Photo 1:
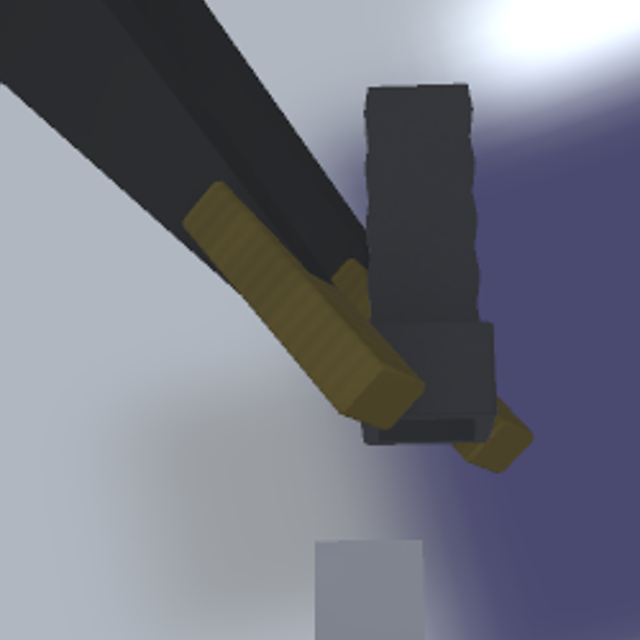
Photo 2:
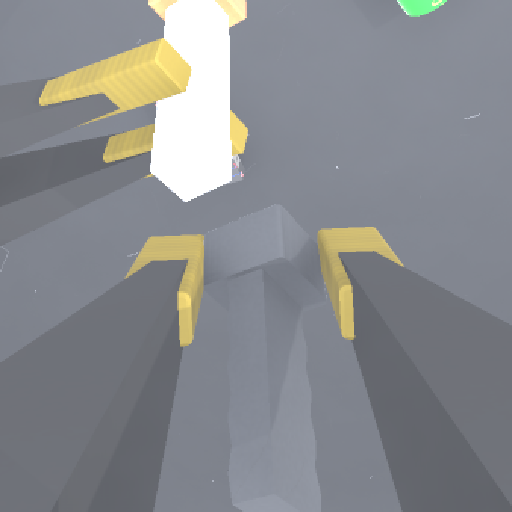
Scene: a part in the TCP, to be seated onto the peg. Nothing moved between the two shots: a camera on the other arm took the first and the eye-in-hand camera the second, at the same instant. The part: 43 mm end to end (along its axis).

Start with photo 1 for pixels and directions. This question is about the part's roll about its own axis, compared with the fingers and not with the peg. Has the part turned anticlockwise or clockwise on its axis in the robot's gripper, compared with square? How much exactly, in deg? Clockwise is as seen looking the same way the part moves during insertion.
anticlockwise, 29 deg
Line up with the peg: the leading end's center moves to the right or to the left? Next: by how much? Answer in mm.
left, 7.0 mm
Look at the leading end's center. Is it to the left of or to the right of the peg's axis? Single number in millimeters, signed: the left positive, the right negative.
-7.0
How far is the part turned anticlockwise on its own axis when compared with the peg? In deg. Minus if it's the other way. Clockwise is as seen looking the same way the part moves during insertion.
-3
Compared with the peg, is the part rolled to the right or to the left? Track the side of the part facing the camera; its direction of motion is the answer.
left
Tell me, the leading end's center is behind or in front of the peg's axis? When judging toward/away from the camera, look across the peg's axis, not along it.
behind
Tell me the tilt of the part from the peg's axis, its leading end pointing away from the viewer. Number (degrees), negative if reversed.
0
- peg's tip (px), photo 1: (367, 547)
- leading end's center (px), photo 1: (427, 430)
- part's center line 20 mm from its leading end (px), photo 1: (422, 270)
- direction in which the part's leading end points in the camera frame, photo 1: [0.01, 0.97, -0.26]
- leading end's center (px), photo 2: (262, 241)
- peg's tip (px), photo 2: (191, 176)
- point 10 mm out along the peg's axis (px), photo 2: (189, 218)
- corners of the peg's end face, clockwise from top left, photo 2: (150, 171), (197, 148), (231, 180), (185, 202)
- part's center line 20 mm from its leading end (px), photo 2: (268, 347)
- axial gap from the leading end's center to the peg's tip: 15.1 mm
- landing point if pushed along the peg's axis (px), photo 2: (259, 176)
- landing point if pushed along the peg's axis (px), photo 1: (431, 559)
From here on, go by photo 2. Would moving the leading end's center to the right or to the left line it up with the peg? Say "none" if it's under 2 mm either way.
left
